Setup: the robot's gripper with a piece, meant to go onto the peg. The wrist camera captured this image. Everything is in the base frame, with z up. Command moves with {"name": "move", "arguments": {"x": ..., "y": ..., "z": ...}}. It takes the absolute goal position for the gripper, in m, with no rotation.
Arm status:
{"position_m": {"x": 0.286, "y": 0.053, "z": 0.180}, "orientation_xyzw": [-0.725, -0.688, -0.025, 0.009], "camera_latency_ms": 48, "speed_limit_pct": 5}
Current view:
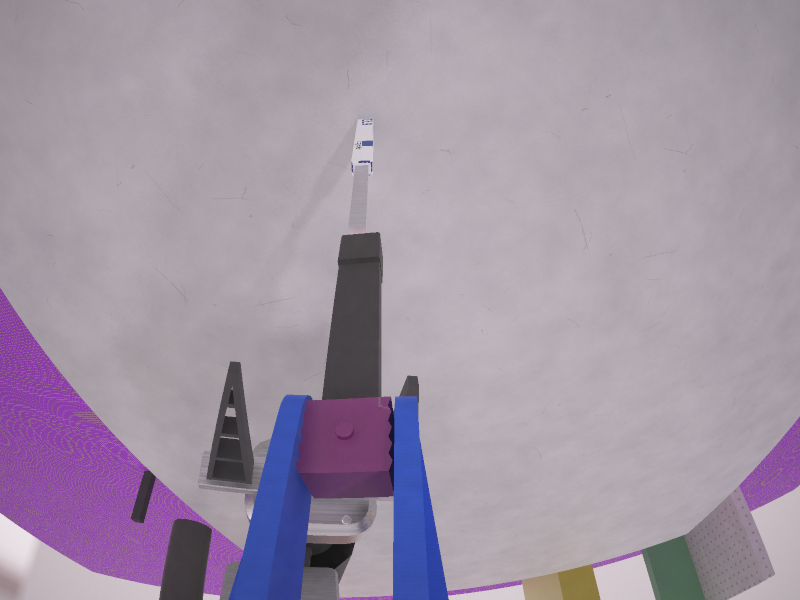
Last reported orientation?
[-0.725, -0.688, -0.025, 0.009]
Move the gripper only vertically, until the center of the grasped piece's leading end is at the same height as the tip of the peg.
{"name": "move", "arguments": {"x": 0.286, "y": 0.053, "z": 0.171}}
